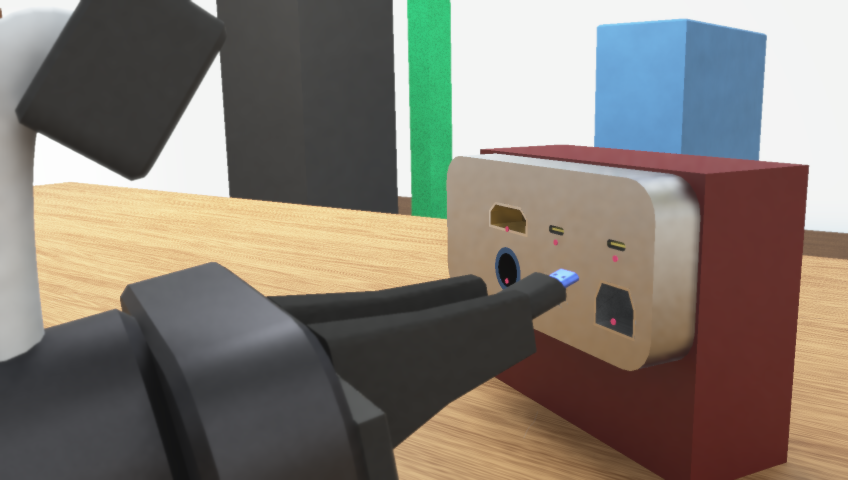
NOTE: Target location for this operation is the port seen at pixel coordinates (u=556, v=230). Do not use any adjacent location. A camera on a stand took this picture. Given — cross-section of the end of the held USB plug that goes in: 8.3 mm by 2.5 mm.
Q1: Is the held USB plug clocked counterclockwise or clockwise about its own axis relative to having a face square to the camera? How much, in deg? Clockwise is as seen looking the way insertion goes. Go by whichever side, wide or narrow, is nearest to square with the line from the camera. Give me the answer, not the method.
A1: 28° clockwise

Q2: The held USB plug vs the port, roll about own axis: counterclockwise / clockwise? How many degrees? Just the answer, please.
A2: 1° counterclockwise

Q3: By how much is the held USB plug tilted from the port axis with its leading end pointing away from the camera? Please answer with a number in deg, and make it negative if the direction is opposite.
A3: -4

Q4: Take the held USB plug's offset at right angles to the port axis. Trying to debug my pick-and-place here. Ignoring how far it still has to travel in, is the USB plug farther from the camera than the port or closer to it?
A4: Closer

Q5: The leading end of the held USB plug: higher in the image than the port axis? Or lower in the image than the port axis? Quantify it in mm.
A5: 13.9 mm lower

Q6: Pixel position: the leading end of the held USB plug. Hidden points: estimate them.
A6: [569, 274]

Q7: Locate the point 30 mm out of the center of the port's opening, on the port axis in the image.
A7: [480, 239]

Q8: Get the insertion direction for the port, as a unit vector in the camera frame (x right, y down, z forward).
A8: [0.89, -0.10, 0.44]

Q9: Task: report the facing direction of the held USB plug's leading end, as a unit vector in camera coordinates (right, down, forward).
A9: [0.83, -0.42, 0.37]

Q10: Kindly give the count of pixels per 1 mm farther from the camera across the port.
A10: 1.7

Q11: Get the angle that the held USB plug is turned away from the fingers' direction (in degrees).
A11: 10

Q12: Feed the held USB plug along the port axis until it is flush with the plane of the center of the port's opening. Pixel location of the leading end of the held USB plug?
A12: [645, 263]
